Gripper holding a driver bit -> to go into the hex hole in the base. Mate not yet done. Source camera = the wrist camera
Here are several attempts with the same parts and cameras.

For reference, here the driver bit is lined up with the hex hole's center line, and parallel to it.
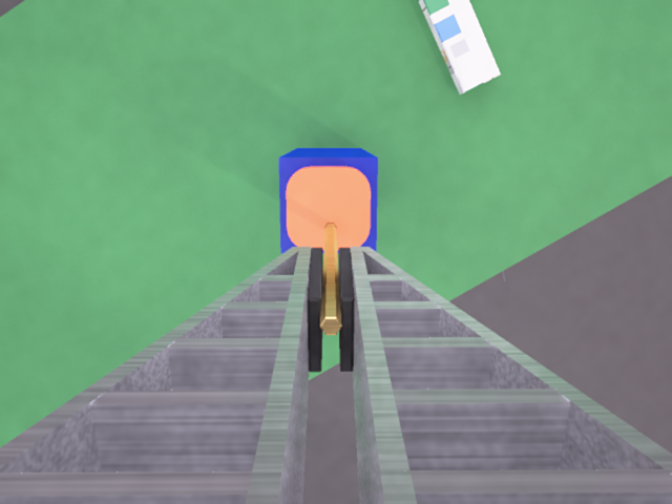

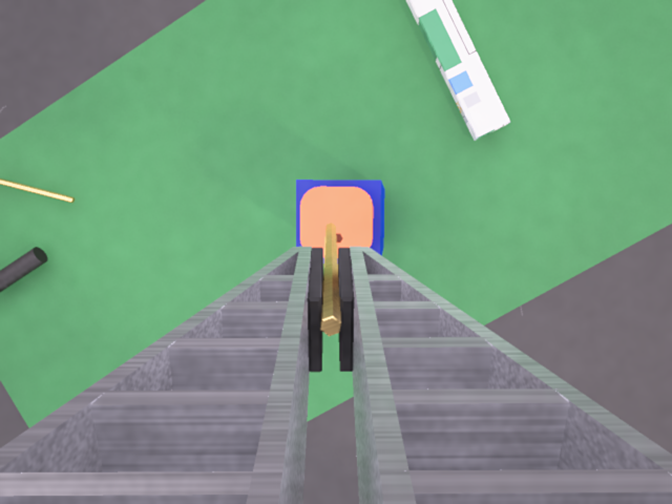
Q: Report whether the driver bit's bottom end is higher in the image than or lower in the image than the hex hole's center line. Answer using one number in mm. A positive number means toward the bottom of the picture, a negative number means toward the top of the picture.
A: -4

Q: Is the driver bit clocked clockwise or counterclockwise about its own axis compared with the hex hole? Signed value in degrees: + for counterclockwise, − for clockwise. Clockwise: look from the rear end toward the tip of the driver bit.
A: +20

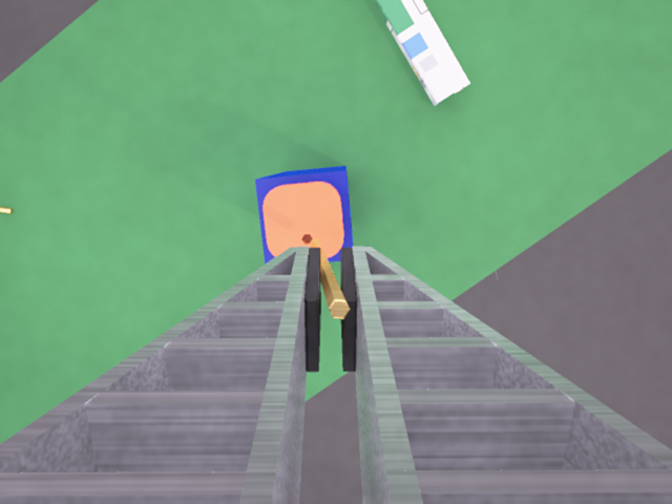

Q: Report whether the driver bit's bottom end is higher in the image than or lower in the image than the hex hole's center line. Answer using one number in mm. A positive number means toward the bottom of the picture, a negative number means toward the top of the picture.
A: 0

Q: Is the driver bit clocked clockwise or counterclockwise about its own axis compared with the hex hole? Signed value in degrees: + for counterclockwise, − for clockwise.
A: -10

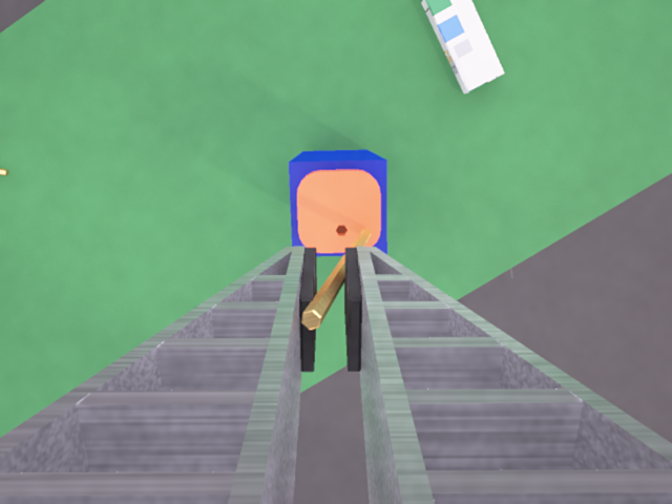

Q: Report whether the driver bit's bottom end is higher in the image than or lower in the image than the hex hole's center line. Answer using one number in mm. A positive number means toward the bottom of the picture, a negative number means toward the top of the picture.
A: 0

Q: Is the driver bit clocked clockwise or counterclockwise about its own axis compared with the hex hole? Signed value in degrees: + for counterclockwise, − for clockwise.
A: +17

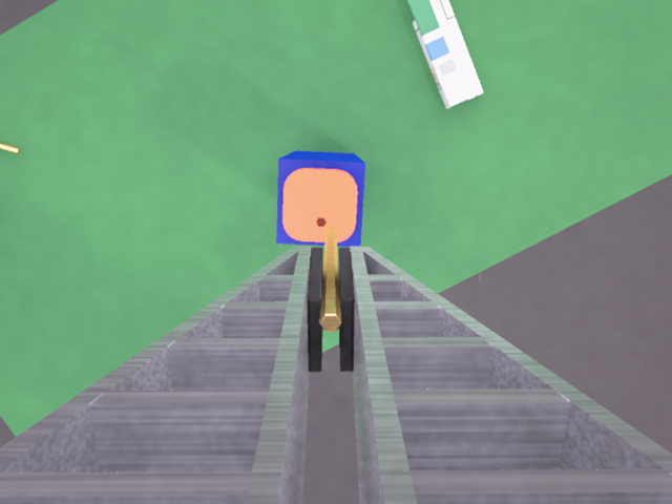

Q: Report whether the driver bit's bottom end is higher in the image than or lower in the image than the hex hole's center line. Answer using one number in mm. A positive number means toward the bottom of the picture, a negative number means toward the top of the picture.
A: -1

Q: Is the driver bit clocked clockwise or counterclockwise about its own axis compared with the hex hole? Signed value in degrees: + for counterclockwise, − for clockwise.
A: +4

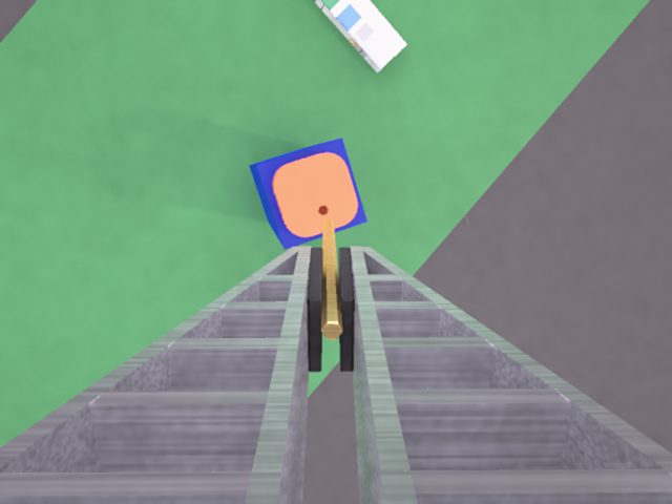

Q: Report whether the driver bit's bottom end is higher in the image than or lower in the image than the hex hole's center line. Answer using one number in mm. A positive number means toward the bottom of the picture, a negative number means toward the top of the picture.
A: +3

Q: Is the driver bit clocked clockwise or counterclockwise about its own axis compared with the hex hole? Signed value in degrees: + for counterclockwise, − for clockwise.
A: -20

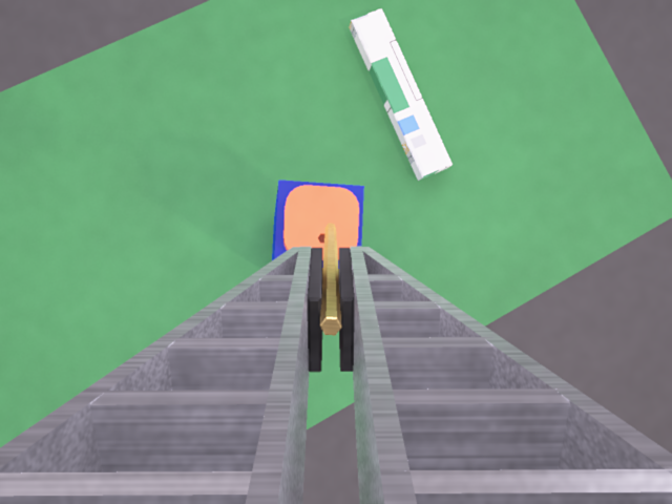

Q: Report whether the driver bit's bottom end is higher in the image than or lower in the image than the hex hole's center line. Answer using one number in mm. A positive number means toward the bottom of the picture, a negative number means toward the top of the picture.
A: -1

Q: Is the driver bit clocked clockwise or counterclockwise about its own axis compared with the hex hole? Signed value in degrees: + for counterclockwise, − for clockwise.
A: -1

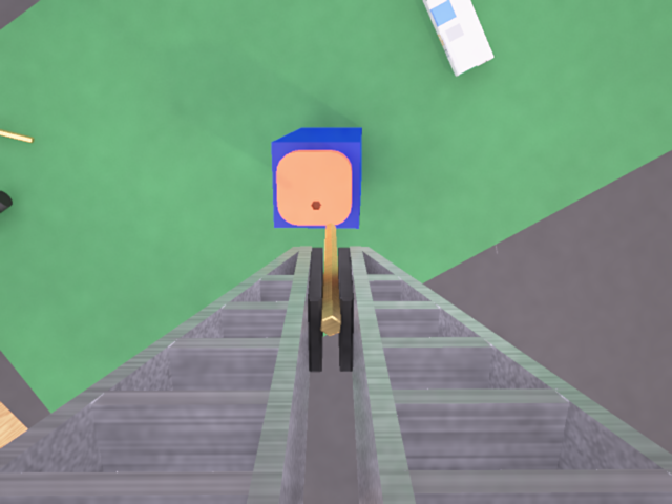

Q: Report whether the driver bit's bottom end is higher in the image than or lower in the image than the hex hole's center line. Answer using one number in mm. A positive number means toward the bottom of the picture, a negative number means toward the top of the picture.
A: +2

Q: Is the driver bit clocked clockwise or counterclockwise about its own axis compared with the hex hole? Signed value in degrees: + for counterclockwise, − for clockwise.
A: +23
